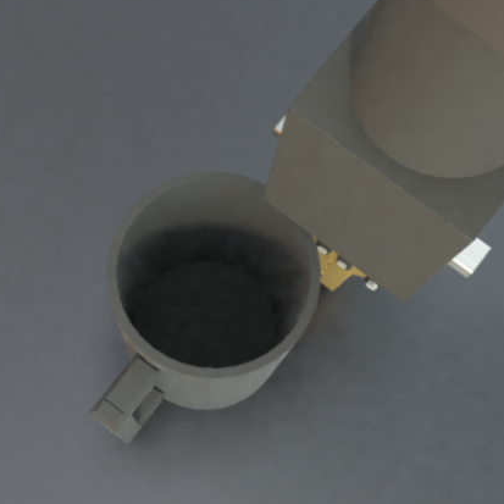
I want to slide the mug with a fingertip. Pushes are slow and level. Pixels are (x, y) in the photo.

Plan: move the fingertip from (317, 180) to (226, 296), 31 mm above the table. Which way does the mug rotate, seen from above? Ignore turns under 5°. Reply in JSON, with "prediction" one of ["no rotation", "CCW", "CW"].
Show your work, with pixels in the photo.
In the photo, it goes mostly down.
The center of mass is at (198, 322). Projected to the push's height, it's at (198, 328).
The push's line passes through the center of mass.
Pushing down, through the center of mass, slides it with almost no turn.
Answer: {"prediction": "no rotation"}
